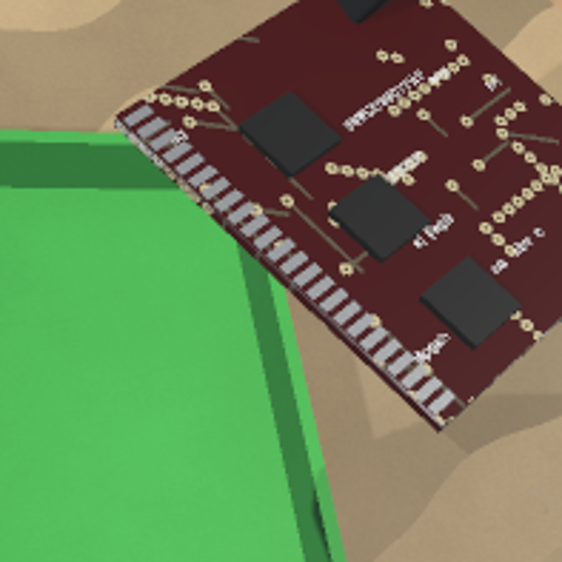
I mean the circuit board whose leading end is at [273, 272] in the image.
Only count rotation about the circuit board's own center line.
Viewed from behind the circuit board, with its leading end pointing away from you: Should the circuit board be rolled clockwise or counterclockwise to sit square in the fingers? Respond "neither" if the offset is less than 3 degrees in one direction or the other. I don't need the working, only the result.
Counterclockwise
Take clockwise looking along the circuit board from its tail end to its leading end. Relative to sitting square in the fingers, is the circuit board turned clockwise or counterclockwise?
Clockwise
